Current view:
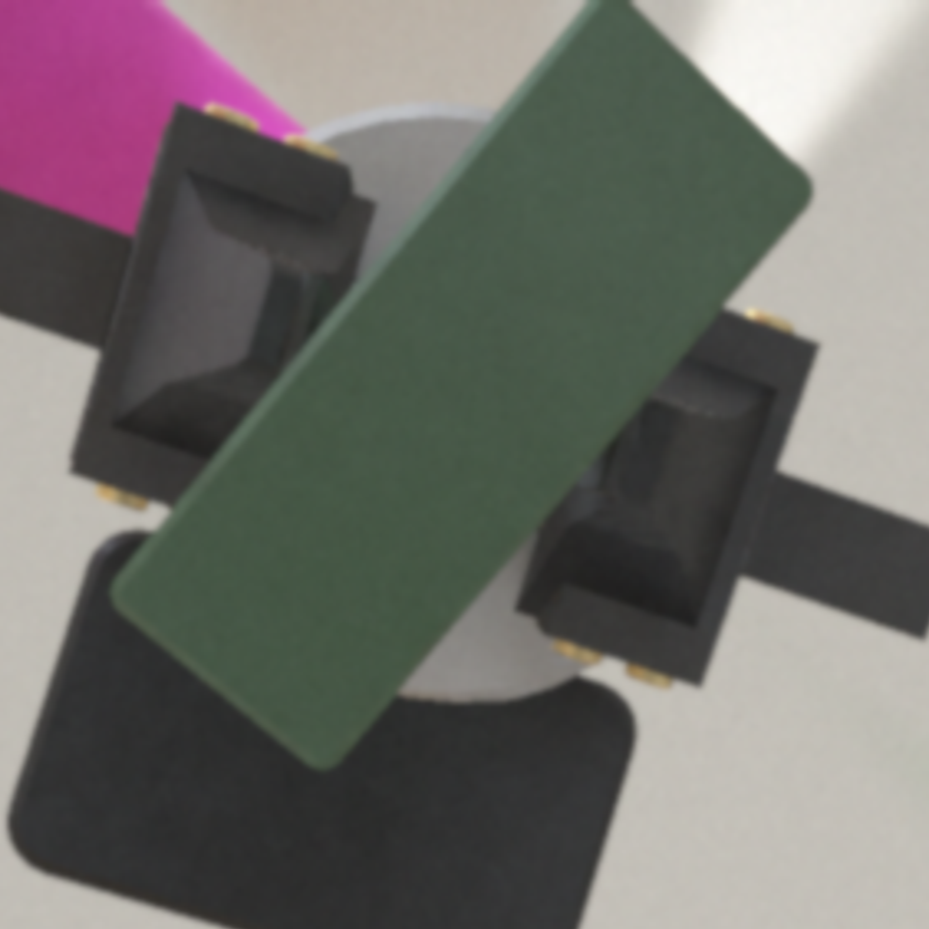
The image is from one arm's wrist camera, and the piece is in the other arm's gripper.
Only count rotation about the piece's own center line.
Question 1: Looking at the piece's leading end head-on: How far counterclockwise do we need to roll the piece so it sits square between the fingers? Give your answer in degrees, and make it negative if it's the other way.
+22
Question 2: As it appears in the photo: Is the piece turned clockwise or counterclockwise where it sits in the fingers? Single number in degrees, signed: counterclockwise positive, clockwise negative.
-22
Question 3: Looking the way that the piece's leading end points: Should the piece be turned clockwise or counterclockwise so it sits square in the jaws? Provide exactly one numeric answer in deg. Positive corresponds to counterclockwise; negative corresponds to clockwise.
-22
